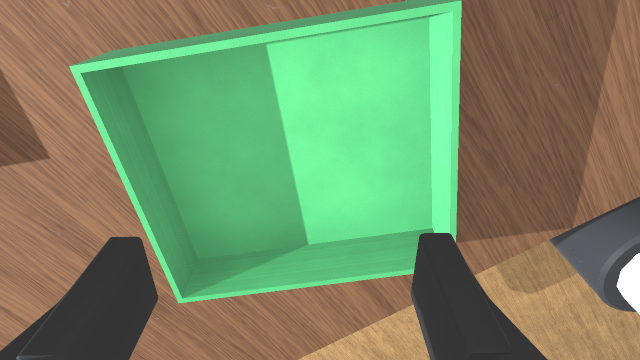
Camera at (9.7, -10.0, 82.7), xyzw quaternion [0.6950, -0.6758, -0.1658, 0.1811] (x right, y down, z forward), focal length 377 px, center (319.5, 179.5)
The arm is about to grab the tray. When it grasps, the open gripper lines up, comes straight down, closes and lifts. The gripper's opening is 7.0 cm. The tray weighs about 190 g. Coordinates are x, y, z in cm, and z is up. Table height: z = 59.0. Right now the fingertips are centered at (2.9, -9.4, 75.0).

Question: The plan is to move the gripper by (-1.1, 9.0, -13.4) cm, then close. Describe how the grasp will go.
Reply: It's held firmly, and lifts cleanly.

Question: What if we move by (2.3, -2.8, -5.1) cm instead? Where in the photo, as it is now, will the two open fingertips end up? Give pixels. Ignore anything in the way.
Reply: (274, 122) and (468, 120)

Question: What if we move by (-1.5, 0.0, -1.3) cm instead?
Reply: (174, 277) and (397, 274)

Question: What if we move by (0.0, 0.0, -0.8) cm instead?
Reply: (161, 250) and (407, 247)

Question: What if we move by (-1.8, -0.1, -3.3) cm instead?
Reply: (199, 245) and (389, 242)

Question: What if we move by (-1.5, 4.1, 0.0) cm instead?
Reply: (12, 307) and (261, 303)

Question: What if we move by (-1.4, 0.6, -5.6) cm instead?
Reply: (195, 202) and (363, 200)

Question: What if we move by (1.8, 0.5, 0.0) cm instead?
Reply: (114, 210) and (403, 207)
